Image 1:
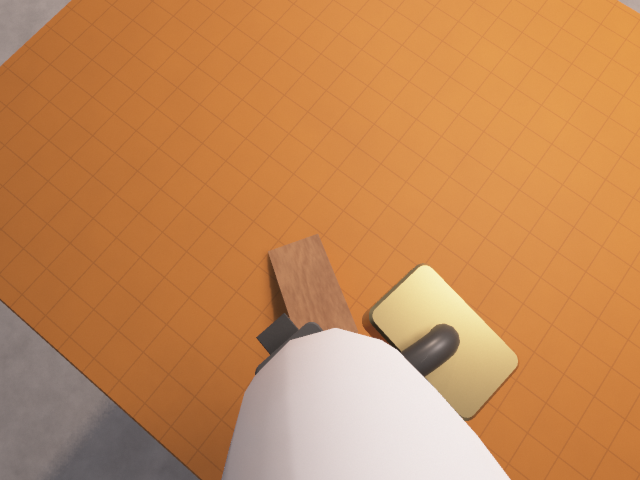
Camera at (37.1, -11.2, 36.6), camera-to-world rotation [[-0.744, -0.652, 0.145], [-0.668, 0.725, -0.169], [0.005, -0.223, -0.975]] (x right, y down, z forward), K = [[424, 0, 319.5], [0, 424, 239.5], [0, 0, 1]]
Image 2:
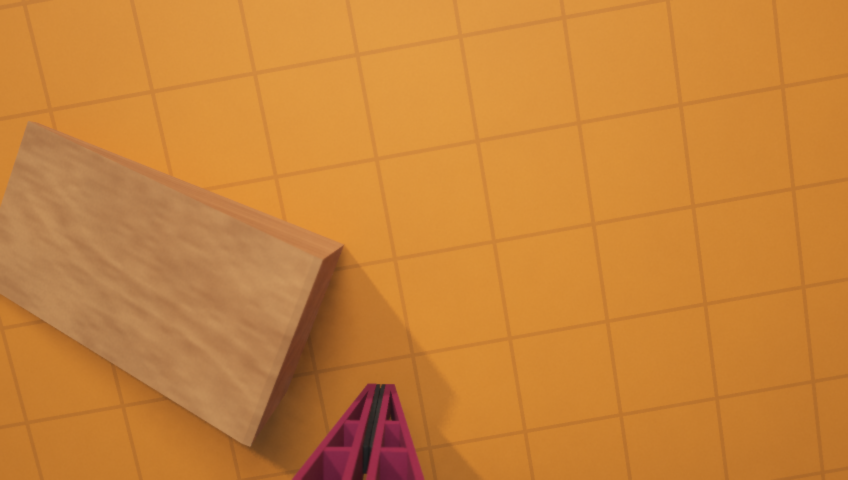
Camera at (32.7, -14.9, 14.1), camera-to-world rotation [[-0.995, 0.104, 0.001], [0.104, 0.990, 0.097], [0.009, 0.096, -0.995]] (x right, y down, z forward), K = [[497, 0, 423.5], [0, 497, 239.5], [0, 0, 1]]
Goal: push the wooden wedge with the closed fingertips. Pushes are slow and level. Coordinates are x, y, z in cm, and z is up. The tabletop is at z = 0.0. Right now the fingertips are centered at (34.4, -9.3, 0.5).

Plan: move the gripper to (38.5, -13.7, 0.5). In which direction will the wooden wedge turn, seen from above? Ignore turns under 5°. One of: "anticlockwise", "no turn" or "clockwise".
anticlockwise

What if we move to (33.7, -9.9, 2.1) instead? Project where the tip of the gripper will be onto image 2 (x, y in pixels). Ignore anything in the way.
(400, 395)

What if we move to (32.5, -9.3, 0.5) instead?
(447, 387)

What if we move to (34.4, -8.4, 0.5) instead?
(384, 424)

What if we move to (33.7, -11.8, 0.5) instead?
(395, 305)
